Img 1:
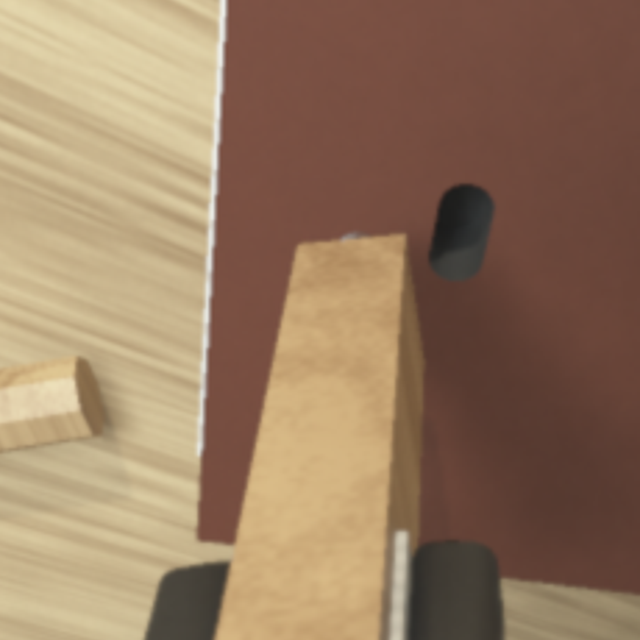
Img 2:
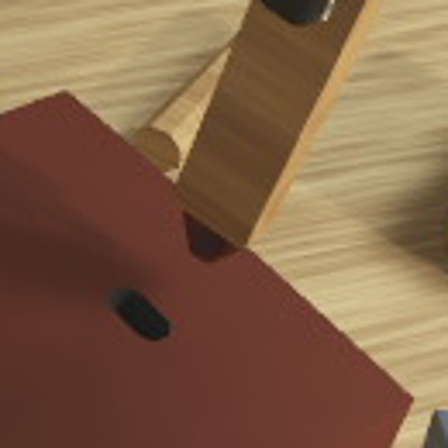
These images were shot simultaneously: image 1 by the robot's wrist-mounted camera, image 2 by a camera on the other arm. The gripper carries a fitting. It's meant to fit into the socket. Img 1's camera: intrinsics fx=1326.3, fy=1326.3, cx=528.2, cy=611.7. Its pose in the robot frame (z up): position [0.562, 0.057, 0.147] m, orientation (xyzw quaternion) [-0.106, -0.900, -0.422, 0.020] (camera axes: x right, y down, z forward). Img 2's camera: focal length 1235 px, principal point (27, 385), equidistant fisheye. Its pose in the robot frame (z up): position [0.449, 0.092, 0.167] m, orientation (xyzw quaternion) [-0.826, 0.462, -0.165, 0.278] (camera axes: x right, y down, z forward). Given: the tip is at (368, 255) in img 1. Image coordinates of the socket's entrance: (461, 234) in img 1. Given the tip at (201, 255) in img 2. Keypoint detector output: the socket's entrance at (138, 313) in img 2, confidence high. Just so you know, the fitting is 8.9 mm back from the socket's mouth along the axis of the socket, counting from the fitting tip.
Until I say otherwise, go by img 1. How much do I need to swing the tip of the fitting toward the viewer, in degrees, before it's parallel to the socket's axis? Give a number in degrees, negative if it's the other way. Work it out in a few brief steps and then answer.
Tip at (368, 255)
50 mm back along its center line: (335, 549)
If it were straight, that would be at (344, 620)
The difference has a component of 65.5 px toward the viewer
At about 8.9 px/mm, that's 65.5 / 8.9 = 7.4 mm
Its tail end leans asin(7.4 / 50) = 9° that way, so its tip points away from the viewer
Answer: 9
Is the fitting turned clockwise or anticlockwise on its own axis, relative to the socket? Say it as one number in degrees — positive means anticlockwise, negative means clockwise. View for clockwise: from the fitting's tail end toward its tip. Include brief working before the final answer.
Across its tip, its midline runs from (359, 256) to (377, 254)
Matched to the socket, that would run from (359, 253) to (377, 257)
So it's rolled about 17° anticlockwise
Answer: 17
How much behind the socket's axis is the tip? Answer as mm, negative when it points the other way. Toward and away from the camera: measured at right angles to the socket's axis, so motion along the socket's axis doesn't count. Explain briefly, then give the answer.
Img 1: tip at (368, 255), socket at (461, 234)
Img 2: tip at (201, 255), socket at (138, 313)
Let g be the gap along the axis, d the offset away from img 1's camera, and s the offset to the right in img 1
s ≈ -9.7 mm
In img 1 it looks 2.1 mm out along the axis: 0.54 g + 0.84 d + 0.05 s = 2.1
In img 2 it looks 7.6 mm across the axis (right is positive): -0.83 d - 0.56 s = 7.6
Solving: g = 8.9 mm, d = -2.6 mm
Answer: -2.6
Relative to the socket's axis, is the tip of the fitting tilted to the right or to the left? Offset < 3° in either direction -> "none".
none
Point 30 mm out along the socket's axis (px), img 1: (463, 411)
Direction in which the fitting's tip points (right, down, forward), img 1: [-0.04, -0.64, 0.77]
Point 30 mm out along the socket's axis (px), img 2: (170, 166)
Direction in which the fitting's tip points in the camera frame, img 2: [-0.19, 0.56, 0.81]
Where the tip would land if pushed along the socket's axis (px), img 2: (190, 295)
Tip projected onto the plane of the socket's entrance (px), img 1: (371, 208)
